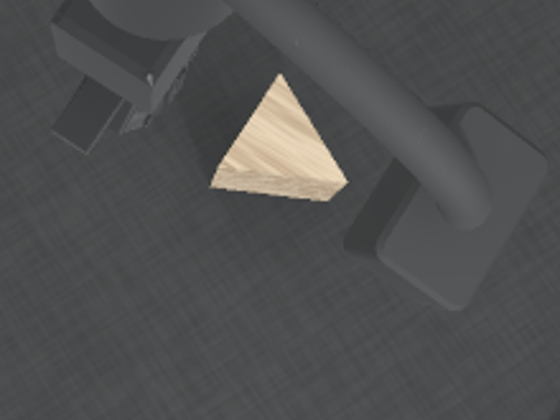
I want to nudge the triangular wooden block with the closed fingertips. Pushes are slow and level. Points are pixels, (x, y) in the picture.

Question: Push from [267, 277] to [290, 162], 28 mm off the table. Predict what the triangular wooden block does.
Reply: It slides, and turns counterclockwise by about 30° (seen from above).
